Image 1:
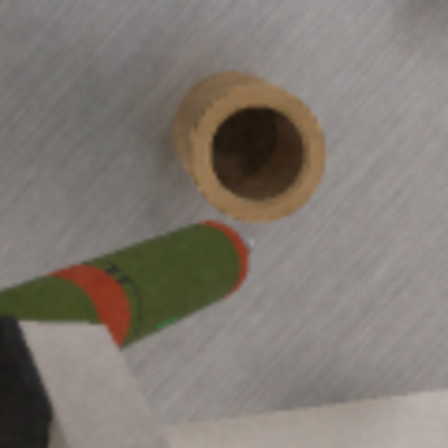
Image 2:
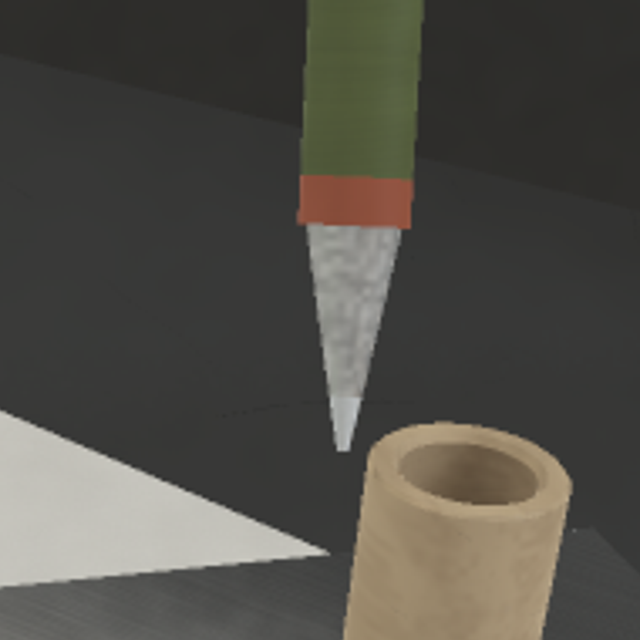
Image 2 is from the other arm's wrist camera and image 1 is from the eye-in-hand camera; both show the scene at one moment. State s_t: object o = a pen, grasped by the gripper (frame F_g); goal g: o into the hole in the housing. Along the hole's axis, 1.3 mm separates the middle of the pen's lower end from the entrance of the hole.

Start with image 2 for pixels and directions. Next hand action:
Tilt the pen's rear end 5° right and 20° closer to the camera, pivoting on its leading end. Shift the pen 11.8 mm right and 3.0 mm farther from the camera. Then push it straight in.
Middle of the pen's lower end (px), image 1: (250, 243)
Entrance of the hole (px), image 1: (258, 154)
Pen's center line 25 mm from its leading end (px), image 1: (200, 264)
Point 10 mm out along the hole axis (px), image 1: (266, 161)
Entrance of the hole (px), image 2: (470, 467)
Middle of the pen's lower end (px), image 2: (342, 451)
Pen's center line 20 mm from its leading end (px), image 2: (354, 229)
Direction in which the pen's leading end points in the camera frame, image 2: [-0.04, 0.98, 0.18]
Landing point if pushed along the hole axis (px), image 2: (341, 463)
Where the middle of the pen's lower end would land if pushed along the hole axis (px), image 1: (249, 242)

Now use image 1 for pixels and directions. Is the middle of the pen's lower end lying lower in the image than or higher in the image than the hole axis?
Lower
